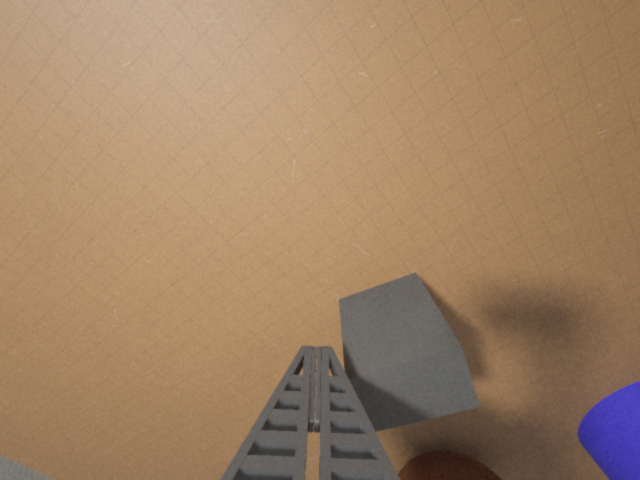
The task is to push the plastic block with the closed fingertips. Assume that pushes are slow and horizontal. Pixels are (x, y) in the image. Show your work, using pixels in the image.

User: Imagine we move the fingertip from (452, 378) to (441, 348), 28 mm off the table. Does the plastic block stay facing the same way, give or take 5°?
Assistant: Center of mass: (397, 344)
Looking along the push, its line passes 22 mm right of the center of mass.
Pushing on the right turns it counterclockwise.
Answer: No
